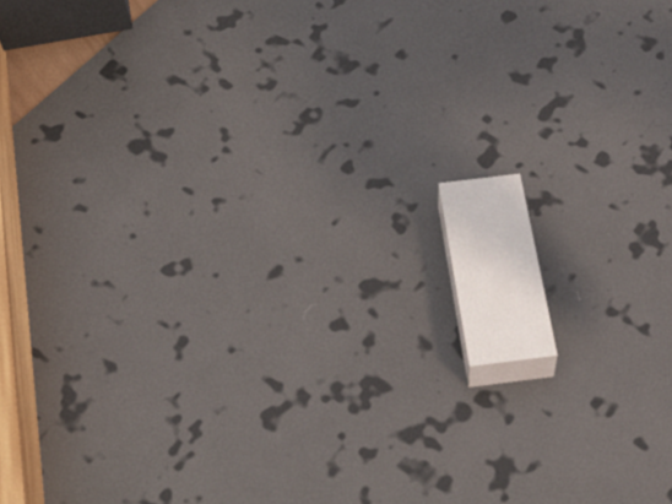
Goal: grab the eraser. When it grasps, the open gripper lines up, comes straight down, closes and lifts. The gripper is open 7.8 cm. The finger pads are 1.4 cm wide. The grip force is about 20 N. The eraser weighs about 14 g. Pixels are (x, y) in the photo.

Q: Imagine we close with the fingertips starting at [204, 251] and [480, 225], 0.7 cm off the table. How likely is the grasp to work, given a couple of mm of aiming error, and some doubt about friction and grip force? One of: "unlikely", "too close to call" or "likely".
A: unlikely
